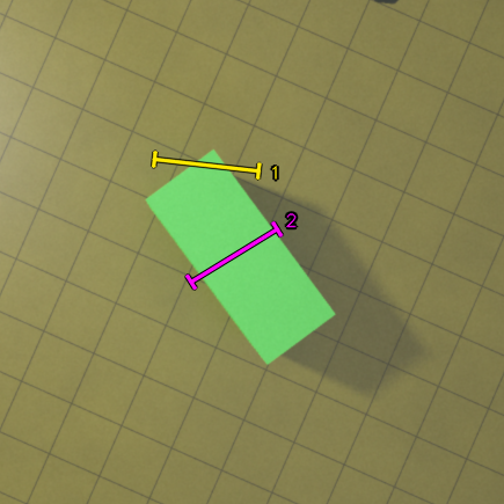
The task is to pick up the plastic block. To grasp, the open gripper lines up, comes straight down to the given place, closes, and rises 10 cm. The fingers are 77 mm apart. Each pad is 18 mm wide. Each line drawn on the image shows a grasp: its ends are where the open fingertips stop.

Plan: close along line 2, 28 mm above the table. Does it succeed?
Yes.
